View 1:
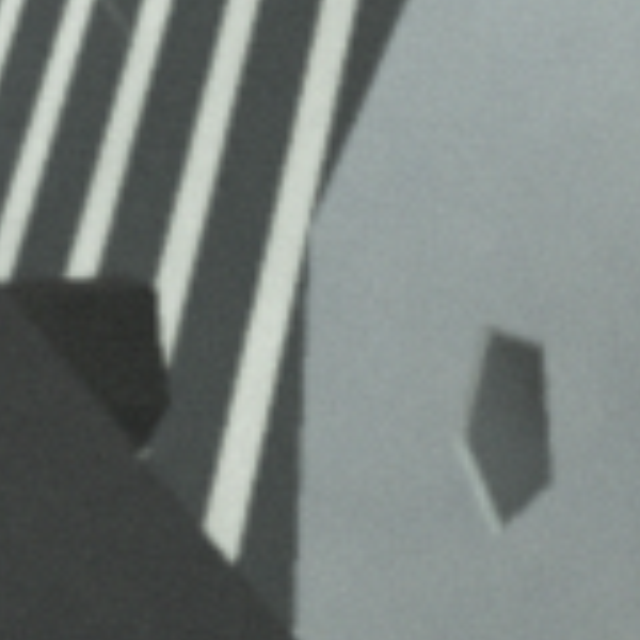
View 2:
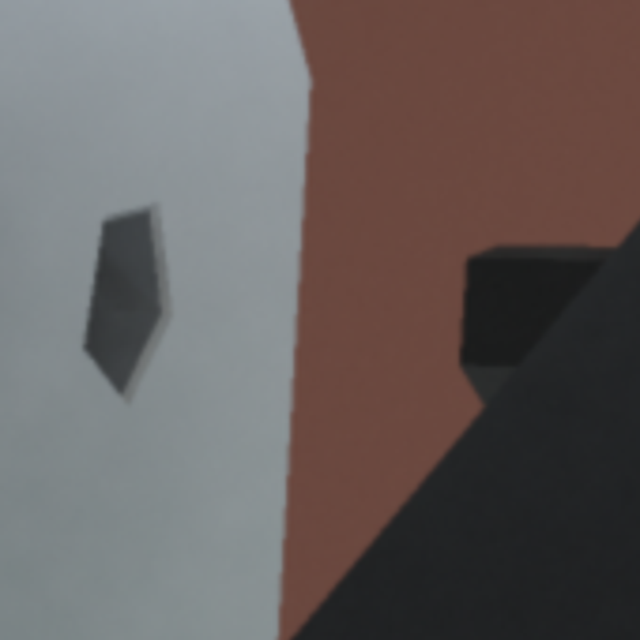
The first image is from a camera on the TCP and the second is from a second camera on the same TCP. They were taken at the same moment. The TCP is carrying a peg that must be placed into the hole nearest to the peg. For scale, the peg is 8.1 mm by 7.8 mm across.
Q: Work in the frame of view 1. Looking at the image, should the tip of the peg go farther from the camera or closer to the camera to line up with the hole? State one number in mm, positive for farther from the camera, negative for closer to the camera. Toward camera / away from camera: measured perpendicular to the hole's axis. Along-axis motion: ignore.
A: -2

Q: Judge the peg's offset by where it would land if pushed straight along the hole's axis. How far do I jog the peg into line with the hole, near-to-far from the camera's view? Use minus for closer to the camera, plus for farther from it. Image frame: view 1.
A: -2 mm

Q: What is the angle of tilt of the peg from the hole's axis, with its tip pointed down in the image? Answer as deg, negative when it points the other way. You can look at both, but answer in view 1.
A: -3.9

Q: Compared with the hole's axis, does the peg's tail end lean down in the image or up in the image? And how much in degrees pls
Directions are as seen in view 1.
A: Down, 3.9°

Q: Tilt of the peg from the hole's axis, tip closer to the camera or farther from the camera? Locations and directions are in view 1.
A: Closer

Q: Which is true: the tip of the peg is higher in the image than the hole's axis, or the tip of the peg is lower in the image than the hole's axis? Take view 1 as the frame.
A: Higher
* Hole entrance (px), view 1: (503, 426)
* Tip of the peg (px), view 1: (142, 358)
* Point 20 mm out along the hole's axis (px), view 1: (64, 422)
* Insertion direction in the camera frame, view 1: [0.99, 0.01, 0.13]
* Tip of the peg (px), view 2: (484, 323)
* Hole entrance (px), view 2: (130, 298)
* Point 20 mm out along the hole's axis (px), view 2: (553, 335)
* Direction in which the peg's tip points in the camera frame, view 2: [-0.99, -0.02, 0.12]
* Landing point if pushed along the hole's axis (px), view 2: (162, 295)
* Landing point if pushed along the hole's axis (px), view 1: (481, 361)
